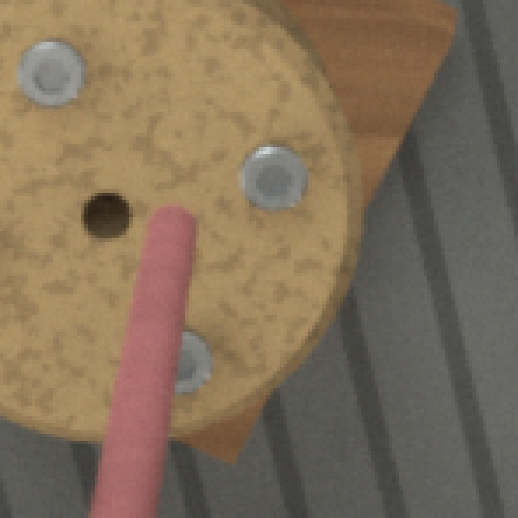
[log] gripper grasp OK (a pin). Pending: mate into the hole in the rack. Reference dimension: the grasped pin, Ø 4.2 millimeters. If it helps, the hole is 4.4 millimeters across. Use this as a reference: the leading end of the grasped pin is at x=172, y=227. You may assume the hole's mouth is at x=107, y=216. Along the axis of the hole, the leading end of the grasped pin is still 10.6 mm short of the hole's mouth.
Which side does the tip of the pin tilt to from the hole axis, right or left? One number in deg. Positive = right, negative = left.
5
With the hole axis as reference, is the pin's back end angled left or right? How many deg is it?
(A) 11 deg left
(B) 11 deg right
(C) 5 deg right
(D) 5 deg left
D
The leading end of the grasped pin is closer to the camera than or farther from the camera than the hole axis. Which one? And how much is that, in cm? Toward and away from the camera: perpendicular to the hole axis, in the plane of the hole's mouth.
0.26 cm closer
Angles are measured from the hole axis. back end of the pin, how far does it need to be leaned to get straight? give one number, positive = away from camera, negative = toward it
-10°
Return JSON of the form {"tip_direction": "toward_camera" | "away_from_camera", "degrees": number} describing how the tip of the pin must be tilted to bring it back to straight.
{"tip_direction": "away_from_camera", "degrees": 10}
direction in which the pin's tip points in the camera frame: [0.09, -0.31, 0.95]
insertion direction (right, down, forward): [-0.01, -0.15, 0.99]
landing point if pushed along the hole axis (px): x=170, y=189
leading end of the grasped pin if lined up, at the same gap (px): x=104, y=256
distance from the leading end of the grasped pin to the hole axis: 0.61 cm
